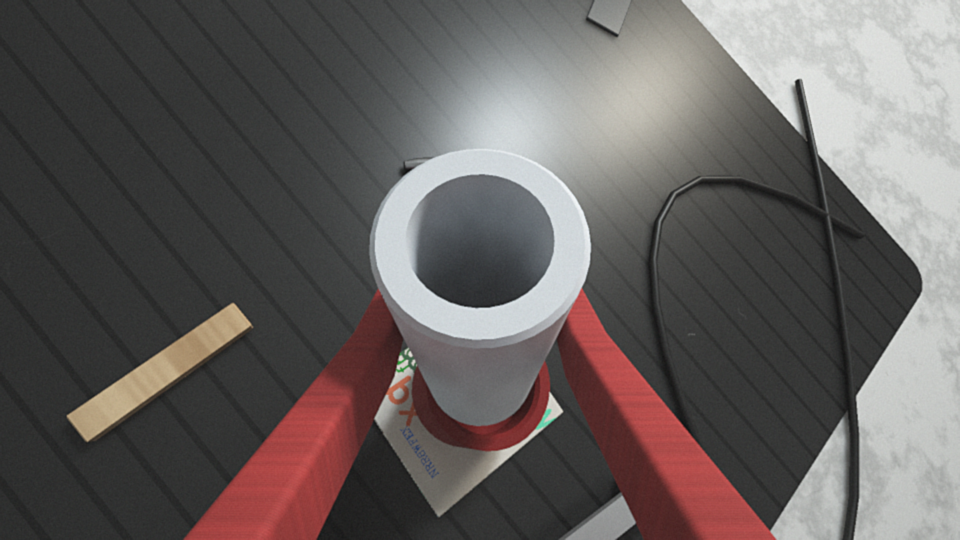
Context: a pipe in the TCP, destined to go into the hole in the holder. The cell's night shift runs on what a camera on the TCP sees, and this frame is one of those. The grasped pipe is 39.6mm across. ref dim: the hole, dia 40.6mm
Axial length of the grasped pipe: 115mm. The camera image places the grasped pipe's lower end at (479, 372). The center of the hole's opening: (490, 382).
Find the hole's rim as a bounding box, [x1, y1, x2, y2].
[441, 333, 536, 435]
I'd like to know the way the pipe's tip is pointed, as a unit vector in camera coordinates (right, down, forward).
[0.00, 0.39, 0.92]
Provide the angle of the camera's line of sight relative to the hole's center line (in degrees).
18
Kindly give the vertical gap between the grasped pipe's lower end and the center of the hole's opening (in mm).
13
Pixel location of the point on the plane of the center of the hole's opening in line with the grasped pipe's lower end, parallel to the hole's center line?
(471, 375)
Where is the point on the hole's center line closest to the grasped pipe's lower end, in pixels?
(499, 380)
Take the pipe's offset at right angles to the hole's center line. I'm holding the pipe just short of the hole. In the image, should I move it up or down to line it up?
down
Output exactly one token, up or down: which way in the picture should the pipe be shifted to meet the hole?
down
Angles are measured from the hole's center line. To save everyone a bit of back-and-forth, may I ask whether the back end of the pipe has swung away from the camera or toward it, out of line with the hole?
Toward
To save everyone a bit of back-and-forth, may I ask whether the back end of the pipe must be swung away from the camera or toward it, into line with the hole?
Away
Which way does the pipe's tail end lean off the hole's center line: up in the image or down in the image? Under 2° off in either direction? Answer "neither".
up
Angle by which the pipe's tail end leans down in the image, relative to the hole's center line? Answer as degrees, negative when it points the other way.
-11
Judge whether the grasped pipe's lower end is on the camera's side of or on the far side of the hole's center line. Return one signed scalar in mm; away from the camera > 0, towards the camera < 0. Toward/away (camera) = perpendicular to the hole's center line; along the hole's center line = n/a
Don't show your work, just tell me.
-7
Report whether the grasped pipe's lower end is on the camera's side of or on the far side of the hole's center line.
camera's side
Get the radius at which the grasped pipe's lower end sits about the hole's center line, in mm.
8
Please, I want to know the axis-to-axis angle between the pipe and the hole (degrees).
17
